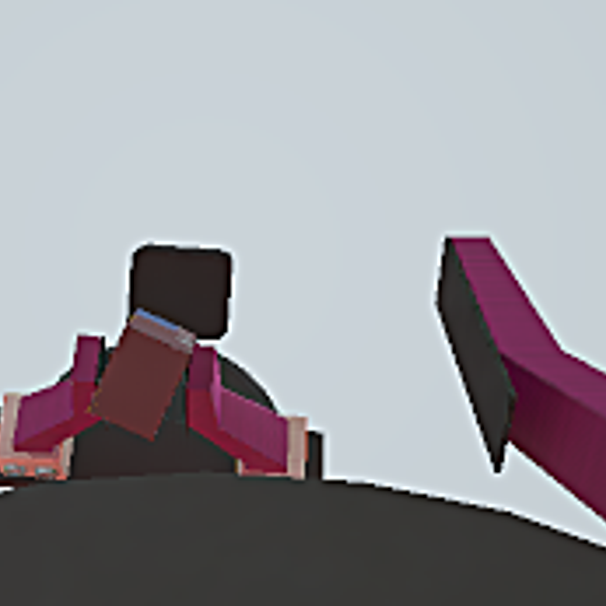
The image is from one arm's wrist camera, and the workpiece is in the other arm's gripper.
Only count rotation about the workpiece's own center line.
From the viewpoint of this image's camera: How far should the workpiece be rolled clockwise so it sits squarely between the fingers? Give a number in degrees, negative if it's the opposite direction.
-20
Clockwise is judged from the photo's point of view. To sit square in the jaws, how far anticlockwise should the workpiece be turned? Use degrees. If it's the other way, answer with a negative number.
20
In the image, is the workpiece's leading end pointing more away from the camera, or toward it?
Toward
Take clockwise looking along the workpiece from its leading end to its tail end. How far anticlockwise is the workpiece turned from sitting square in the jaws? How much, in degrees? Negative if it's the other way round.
-20
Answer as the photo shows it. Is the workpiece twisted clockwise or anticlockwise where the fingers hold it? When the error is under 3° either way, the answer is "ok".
Clockwise
